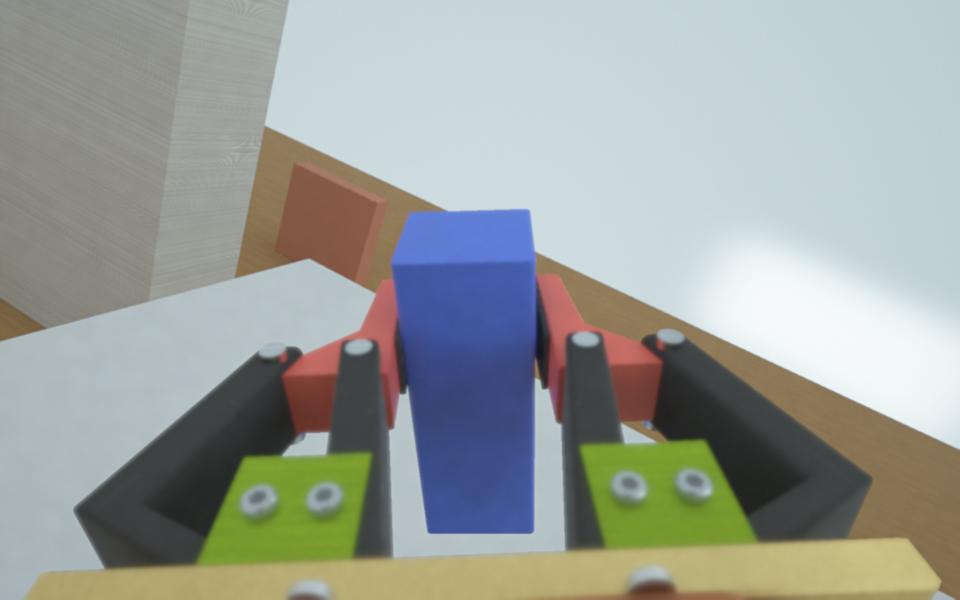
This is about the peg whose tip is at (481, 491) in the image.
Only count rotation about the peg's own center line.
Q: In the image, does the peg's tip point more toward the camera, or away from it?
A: away
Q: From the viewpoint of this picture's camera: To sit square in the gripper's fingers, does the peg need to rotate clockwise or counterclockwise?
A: counterclockwise
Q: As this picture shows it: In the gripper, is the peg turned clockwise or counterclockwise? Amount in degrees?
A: 4° clockwise
